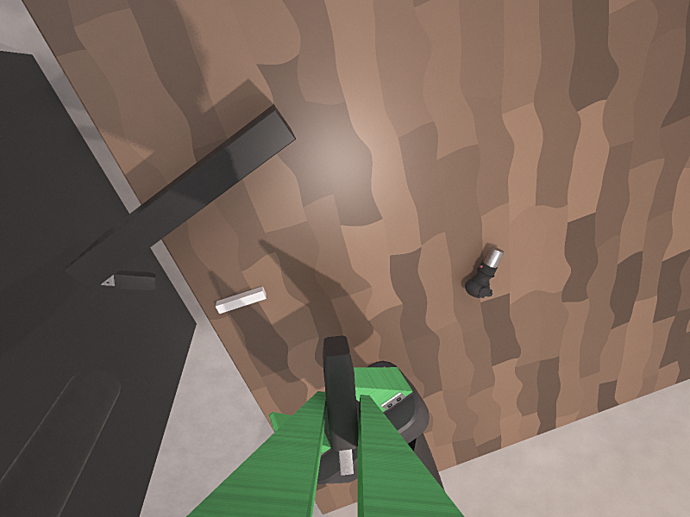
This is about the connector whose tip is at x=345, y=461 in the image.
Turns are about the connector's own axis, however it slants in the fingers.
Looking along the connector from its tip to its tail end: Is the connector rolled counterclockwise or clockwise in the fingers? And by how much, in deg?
Clockwise, 7°
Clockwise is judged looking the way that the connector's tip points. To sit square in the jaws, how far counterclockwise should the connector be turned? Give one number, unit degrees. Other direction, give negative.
-7
